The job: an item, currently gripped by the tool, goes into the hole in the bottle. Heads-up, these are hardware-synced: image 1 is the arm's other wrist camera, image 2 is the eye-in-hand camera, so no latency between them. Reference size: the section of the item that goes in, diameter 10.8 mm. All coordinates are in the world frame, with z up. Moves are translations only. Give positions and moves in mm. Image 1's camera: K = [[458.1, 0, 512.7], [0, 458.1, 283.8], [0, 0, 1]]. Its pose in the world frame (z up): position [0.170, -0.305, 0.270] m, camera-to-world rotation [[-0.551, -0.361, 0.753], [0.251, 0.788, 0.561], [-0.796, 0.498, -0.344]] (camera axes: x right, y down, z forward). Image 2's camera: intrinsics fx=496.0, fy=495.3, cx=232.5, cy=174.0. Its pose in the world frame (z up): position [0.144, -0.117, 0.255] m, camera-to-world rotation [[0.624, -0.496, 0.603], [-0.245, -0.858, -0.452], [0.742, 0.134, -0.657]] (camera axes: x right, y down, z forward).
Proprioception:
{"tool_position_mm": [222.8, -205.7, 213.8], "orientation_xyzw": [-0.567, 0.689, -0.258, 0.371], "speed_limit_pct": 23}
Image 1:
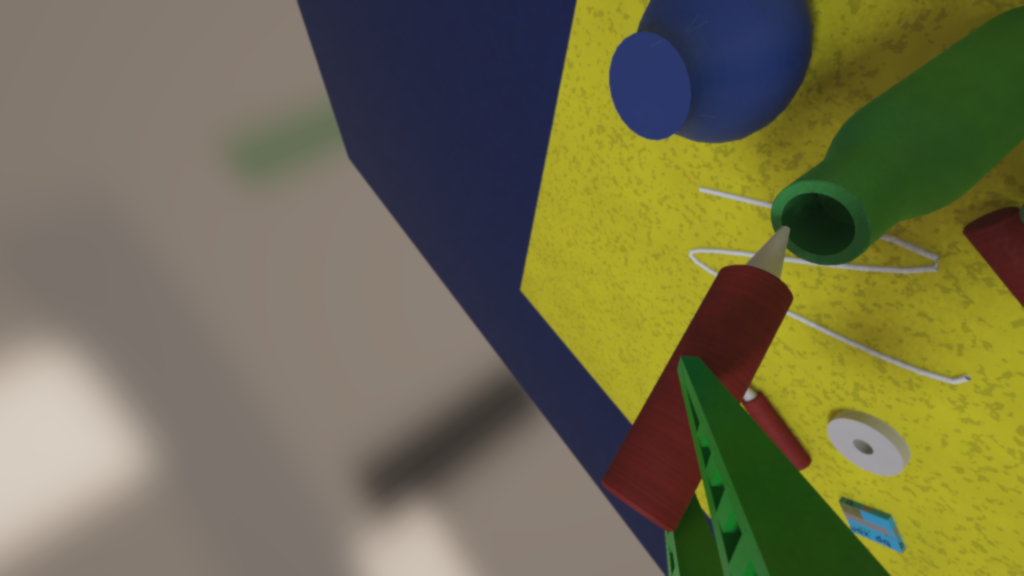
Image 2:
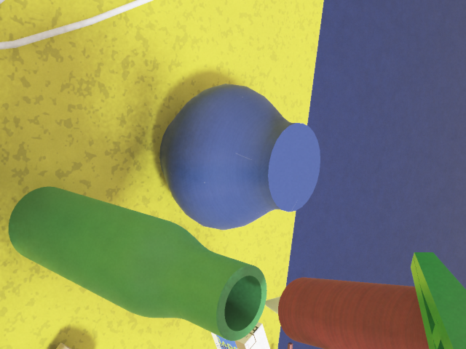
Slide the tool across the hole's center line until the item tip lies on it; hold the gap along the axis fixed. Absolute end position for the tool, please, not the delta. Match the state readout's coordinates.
[218.5, -204.7, 213.8]

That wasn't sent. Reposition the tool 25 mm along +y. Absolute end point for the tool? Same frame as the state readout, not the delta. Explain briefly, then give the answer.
Now at [222.8, -205.7, 213.8]
Move by [0.0, 25.0, 0.0]
x: 222.8 + 0.0 = 222.8
y: -205.7 + 25.0 = -180.7
z: 213.8 + 0.0 = 213.8
So: [222.8, -180.7, 213.8]
